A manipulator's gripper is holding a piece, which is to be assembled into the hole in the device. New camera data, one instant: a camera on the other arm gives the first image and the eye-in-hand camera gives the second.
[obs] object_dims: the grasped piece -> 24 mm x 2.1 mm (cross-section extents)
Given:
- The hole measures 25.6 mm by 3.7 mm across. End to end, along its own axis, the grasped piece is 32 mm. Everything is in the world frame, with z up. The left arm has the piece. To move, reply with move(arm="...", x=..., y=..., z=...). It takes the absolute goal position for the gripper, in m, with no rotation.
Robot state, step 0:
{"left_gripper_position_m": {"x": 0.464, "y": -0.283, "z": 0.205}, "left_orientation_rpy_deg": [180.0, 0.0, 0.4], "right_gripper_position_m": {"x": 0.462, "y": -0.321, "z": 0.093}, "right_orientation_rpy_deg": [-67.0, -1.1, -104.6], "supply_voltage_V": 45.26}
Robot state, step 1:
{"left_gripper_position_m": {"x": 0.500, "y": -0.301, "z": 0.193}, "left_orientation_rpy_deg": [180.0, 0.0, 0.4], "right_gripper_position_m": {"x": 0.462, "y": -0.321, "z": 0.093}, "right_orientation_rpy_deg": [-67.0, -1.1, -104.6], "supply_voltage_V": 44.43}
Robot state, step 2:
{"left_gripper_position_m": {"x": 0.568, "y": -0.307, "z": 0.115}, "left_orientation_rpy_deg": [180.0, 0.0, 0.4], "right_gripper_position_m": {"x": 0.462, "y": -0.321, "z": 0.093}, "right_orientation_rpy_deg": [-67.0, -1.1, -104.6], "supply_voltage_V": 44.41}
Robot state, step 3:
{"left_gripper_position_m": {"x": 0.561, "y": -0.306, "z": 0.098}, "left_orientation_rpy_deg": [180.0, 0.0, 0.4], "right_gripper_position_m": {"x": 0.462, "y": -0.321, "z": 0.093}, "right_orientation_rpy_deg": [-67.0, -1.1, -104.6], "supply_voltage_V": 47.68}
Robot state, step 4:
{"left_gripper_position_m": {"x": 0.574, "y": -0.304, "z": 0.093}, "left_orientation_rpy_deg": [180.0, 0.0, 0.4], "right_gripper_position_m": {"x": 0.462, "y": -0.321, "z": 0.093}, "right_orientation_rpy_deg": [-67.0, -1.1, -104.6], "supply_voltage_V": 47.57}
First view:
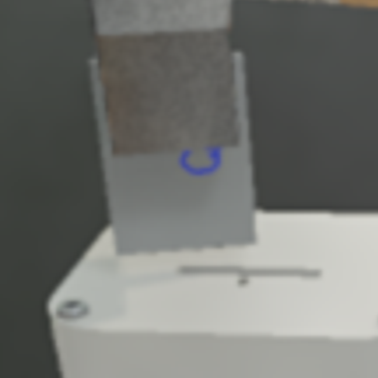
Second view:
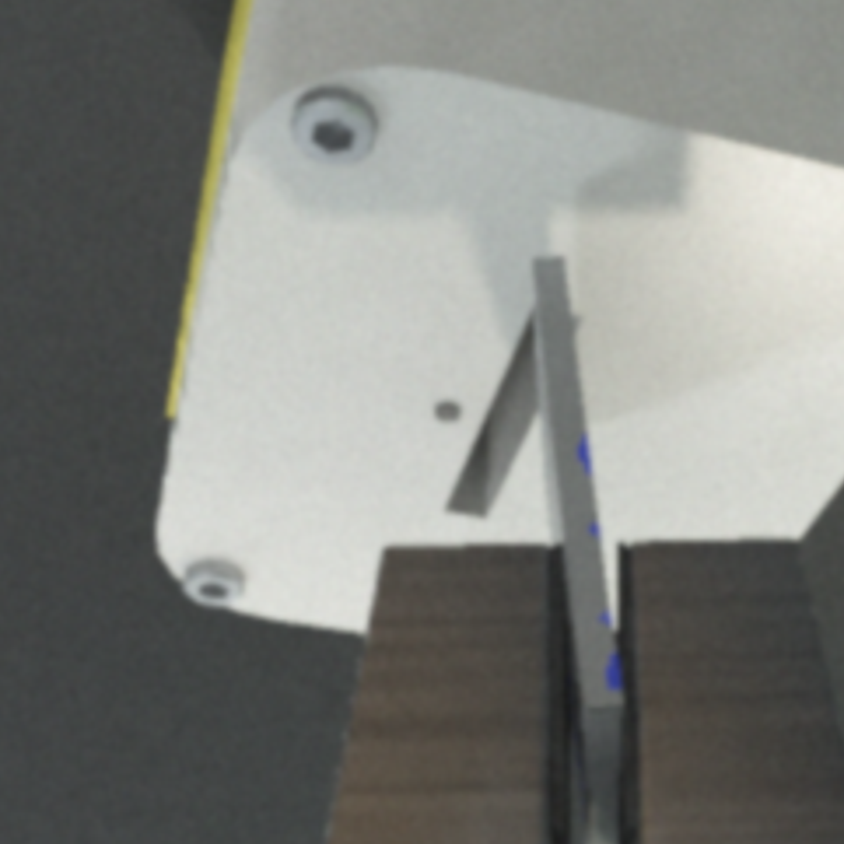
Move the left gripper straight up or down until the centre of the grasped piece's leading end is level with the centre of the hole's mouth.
move(arm="left", x=0.574, y=-0.304, z=0.089)
